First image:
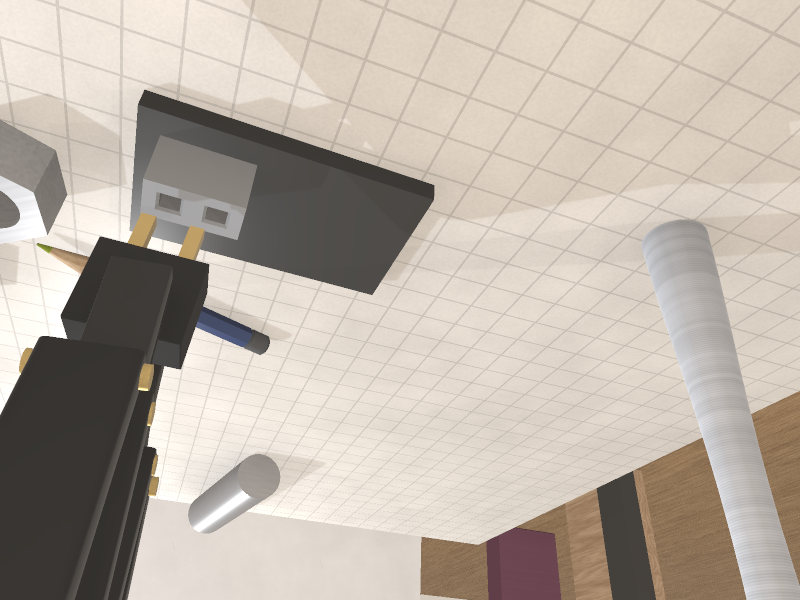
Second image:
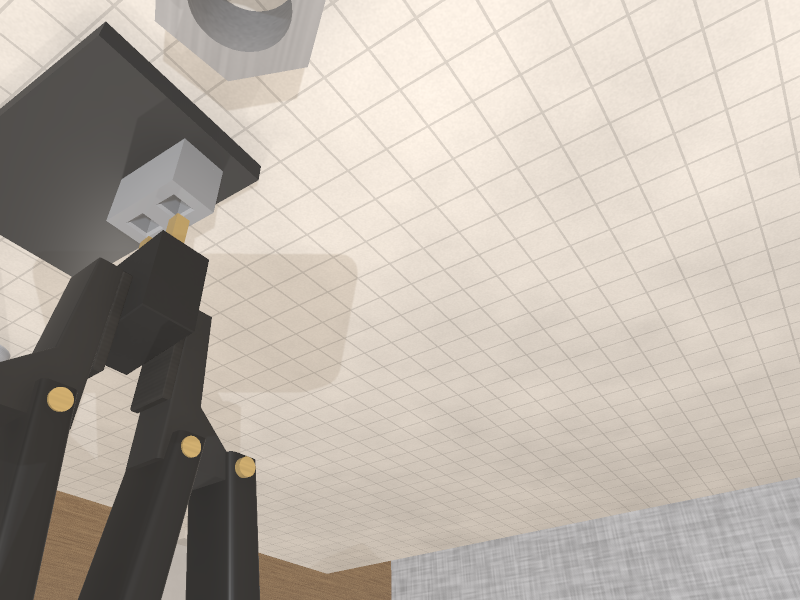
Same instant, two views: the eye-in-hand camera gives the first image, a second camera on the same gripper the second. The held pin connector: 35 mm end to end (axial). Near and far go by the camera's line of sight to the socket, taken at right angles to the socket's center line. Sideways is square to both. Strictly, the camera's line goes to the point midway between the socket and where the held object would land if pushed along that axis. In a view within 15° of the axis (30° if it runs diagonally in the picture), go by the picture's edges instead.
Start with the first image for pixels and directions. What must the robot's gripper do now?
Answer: Swing the held pin connector's tail end 3.1 degrees to the right, pivoting on its tip. Turn it 5.2 degrees clockwise, as seen from its tail end. Move the held pin connector 3.4 mm to the right. Then guide it straight in.

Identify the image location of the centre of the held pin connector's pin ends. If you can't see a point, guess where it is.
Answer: [173, 225]

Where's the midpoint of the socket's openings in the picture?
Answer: [192, 211]

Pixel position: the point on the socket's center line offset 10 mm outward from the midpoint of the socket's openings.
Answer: [183, 240]

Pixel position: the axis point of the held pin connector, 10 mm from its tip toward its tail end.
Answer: [160, 255]

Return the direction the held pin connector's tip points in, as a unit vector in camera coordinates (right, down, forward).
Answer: [0.10, -0.82, 0.57]

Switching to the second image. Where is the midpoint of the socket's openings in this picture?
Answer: [159, 216]

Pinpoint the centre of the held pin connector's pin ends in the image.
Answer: [164, 231]

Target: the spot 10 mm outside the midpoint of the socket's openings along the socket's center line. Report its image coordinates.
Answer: [151, 244]

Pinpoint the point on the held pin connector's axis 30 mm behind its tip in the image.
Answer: [139, 323]

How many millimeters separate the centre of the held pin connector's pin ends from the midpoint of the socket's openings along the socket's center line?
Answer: 6.8 mm

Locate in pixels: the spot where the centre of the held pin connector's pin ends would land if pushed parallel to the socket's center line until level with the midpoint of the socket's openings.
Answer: [170, 213]

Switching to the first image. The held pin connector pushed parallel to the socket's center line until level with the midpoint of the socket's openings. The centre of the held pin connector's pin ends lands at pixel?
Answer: [179, 205]
